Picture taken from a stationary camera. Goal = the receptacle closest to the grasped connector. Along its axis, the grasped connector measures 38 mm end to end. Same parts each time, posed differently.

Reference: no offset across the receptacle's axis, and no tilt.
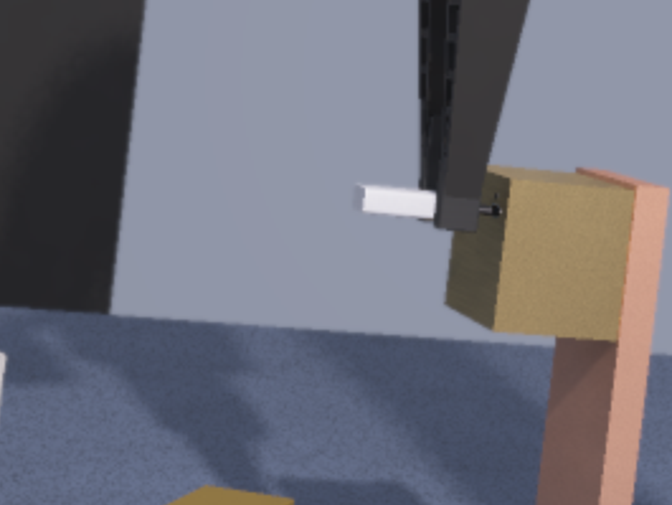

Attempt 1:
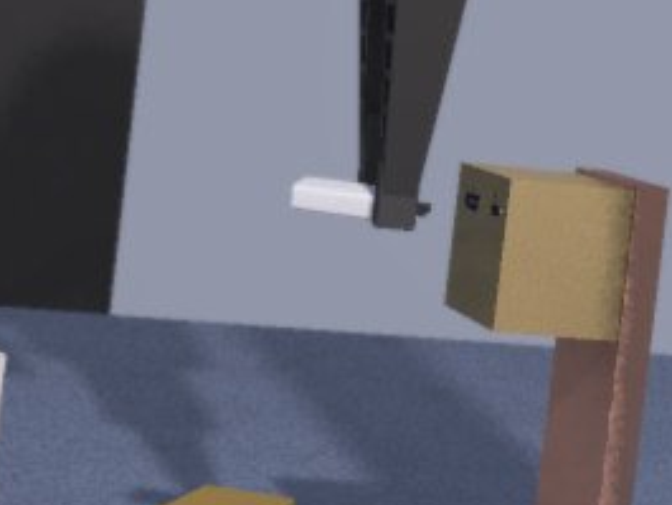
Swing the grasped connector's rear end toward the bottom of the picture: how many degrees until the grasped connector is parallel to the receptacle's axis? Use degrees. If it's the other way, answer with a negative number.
3
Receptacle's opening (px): [495, 210]
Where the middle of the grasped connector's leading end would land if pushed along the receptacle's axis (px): [491, 216]

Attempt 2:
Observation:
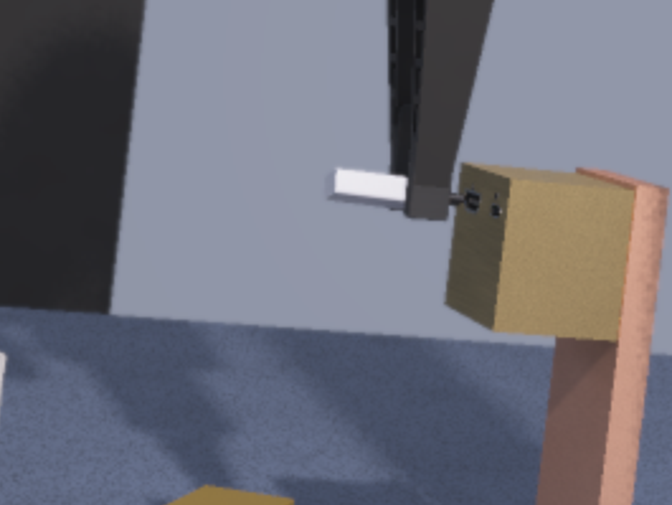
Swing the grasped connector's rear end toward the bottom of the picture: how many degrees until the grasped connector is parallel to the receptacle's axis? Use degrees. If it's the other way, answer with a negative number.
2
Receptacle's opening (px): [495, 210]
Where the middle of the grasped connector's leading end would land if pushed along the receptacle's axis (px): [496, 204]

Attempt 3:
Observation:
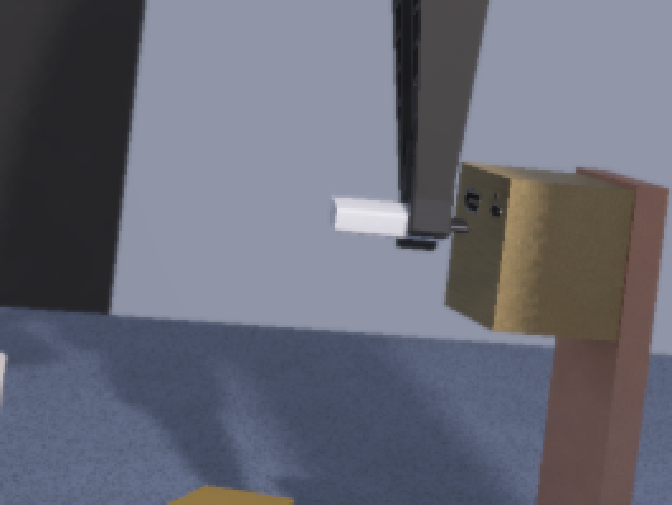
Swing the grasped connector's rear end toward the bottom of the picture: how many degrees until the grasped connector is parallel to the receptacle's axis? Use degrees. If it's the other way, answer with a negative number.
0
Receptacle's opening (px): [495, 210]
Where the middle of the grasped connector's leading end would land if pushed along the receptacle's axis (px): [492, 228]

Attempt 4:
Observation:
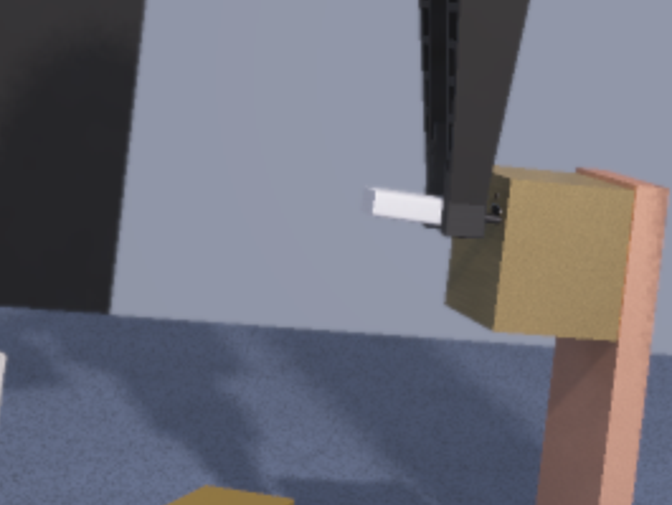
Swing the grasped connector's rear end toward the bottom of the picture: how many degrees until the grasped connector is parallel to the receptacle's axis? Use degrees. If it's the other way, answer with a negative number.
3
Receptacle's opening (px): [495, 210]
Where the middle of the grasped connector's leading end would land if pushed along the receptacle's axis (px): [497, 219]

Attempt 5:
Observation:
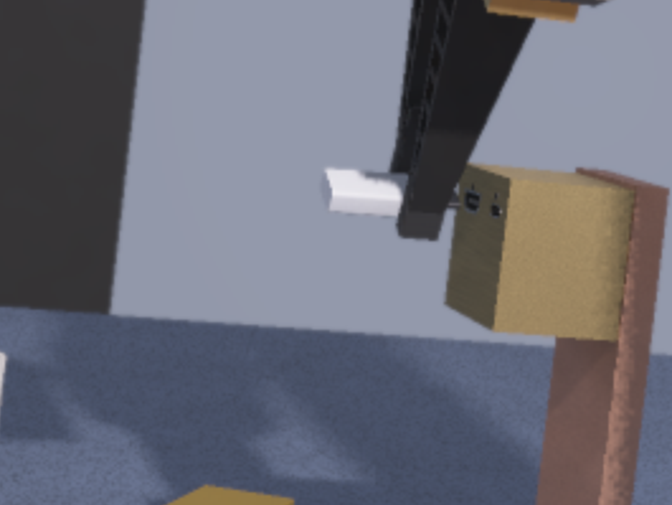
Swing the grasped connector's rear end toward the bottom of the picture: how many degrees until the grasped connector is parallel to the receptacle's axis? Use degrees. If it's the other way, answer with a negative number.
-1
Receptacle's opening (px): [495, 210]
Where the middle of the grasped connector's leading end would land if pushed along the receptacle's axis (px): [496, 203]

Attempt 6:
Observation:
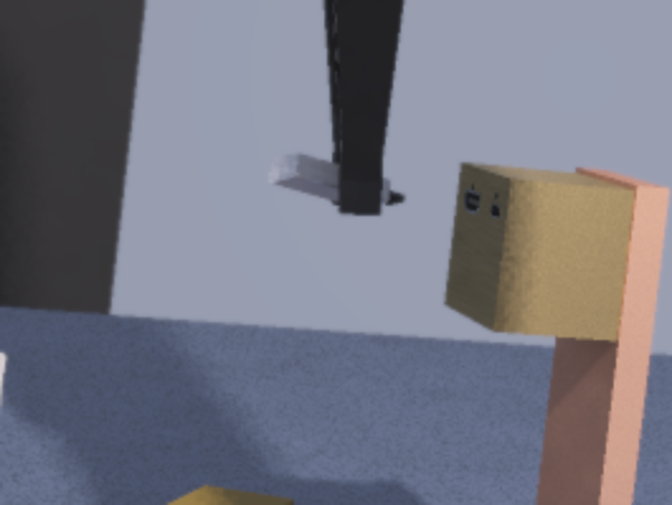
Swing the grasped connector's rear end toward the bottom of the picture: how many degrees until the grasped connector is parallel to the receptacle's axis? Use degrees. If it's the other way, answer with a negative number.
9
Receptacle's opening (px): [495, 210]
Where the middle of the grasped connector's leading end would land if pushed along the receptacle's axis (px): [496, 209]

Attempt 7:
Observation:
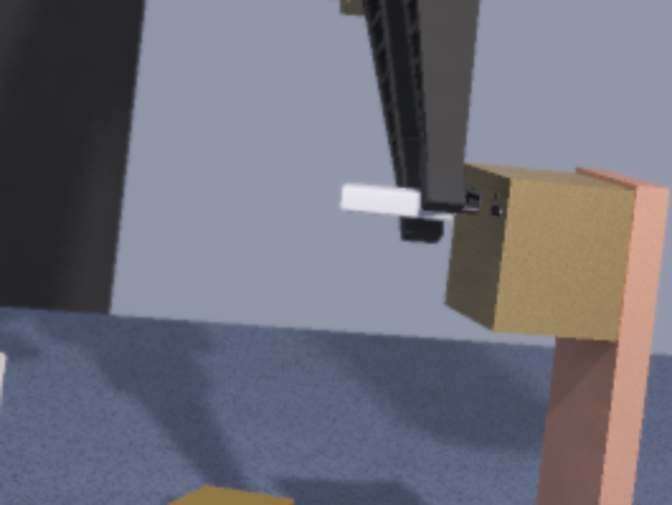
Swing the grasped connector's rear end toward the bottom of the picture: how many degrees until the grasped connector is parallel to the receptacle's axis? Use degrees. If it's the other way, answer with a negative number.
0
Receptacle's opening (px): [495, 210]
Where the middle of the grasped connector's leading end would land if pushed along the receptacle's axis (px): [498, 211]
